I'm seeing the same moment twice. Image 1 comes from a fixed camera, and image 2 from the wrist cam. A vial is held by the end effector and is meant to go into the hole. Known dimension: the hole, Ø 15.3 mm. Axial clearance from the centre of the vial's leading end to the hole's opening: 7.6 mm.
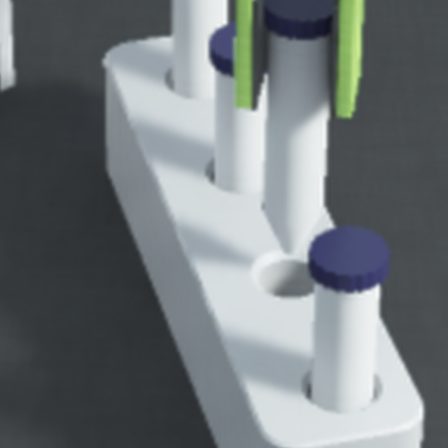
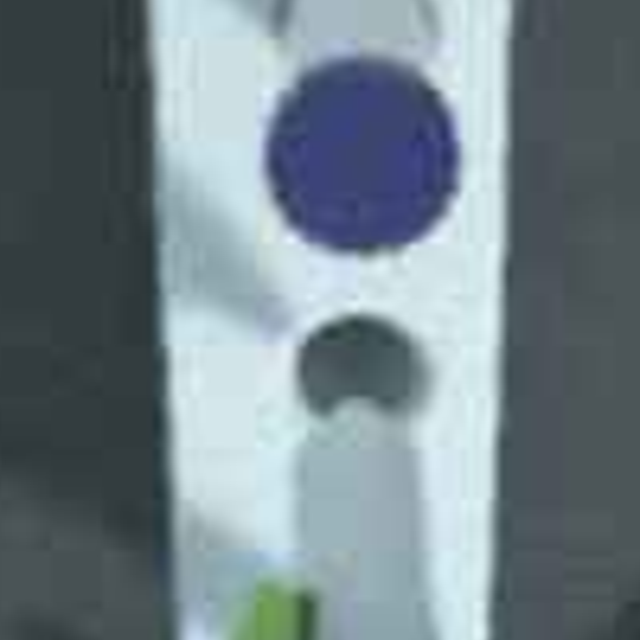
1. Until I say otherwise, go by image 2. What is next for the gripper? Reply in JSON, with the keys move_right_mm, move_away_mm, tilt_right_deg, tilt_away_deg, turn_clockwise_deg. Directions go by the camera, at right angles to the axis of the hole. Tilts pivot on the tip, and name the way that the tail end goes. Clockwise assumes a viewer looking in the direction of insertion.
{"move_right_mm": 0.2, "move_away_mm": -0.4, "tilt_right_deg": 0, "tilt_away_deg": 0, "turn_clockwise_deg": 0}
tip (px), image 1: [290, 250]
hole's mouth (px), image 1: [289, 273]
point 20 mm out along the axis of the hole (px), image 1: [291, 208]
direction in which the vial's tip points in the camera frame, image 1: [-0.04, 0.79, 0.61]
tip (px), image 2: [355, 413]
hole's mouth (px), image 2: [356, 378]
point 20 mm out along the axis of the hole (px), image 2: [359, 466]
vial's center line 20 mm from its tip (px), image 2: [359, 508]
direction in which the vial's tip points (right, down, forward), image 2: [0.02, -0.45, 0.89]
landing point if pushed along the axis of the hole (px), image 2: [355, 381]
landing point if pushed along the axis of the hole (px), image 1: [289, 275]
